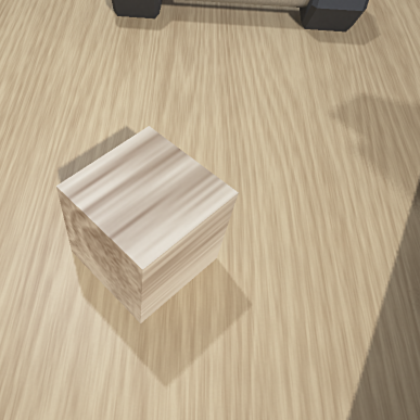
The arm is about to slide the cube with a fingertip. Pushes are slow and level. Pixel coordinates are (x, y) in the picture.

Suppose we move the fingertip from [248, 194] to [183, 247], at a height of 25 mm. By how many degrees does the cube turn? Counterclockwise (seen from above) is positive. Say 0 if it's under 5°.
-38
